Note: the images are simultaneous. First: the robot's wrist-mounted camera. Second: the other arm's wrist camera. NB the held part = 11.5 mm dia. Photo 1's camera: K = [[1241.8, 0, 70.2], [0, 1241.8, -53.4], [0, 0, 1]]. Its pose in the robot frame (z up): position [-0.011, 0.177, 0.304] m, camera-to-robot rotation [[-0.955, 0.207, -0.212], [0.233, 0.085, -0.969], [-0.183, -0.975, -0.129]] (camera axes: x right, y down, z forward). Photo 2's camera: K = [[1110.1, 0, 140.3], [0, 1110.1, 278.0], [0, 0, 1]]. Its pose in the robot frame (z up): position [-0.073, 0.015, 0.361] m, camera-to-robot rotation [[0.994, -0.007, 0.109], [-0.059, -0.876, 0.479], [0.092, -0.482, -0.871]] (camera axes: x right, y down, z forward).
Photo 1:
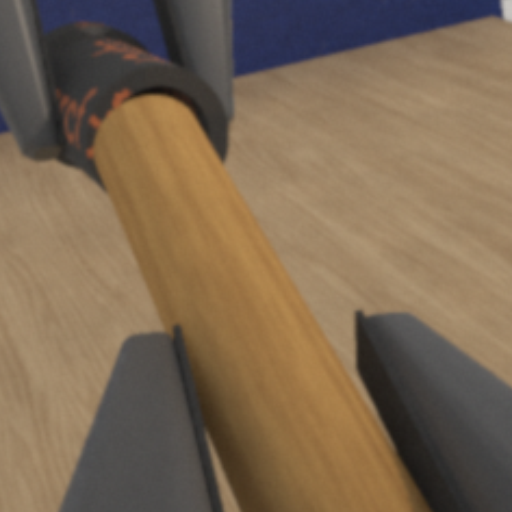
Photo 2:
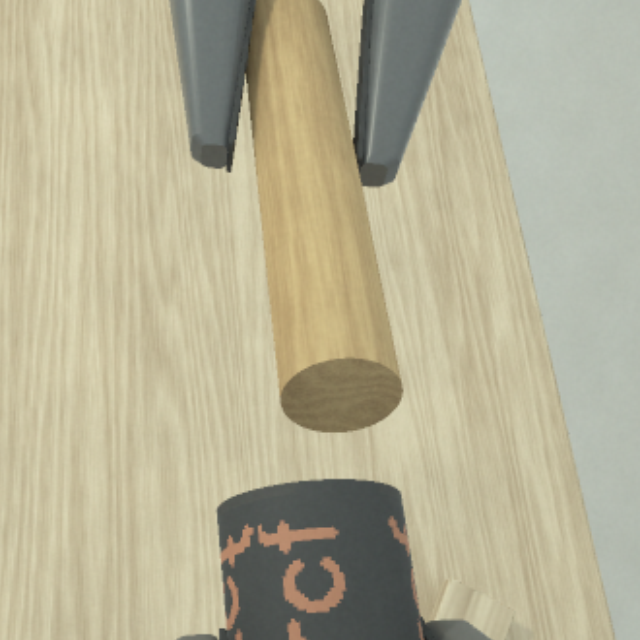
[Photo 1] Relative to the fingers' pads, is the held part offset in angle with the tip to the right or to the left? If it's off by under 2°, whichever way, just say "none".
left

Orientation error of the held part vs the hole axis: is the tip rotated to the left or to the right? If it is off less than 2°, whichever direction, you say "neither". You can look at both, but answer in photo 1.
neither

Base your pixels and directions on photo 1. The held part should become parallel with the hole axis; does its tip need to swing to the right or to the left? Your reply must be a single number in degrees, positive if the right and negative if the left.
-1

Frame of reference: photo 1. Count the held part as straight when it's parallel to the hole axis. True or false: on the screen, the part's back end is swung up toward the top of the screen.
False

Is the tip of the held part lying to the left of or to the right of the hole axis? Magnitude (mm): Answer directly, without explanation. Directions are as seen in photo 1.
4.2 mm left

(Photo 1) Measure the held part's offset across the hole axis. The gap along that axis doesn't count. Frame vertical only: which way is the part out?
Toward the top
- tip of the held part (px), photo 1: (147, 144)
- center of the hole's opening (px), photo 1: (158, 139)
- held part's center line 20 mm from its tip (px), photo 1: (201, 253)
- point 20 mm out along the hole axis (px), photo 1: (218, 177)
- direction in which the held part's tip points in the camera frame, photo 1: [-0.19, -0.35, 0.92]
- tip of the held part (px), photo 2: (341, 396)
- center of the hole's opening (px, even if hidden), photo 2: (308, 504)
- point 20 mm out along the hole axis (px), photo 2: (284, 307)
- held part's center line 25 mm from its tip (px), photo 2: (313, 216)
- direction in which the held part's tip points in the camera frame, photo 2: [0.00, 0.72, -0.69]
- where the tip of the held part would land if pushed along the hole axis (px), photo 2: (355, 496)
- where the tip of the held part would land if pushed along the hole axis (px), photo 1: (122, 128)

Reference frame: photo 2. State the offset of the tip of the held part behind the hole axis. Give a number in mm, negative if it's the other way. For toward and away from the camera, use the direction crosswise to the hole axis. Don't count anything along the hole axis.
-1.1
